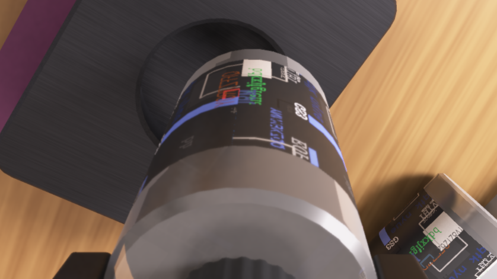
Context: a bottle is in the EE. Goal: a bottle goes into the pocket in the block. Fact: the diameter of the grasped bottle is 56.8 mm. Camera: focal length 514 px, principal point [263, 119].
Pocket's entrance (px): [217, 97]
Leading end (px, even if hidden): [252, 120]
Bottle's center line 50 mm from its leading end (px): [248, 191]
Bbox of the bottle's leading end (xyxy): [183, 53, 323, 181]
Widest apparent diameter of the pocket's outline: 151 px
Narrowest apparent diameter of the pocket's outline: 139 px
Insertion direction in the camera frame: [-0.21, -0.40, 0.89]
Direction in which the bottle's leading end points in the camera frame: [0.01, -0.40, 0.92]
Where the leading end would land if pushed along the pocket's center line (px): [241, 97]
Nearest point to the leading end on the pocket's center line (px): [226, 121]
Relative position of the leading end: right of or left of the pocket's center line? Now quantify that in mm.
Right, 9.4 mm
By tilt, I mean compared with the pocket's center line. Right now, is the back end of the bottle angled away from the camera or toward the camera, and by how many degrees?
Toward the camera, 4 degrees
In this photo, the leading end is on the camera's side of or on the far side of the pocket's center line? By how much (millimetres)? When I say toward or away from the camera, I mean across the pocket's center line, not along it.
Far side, 3.9 mm
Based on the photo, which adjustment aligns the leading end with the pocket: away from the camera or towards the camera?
Towards
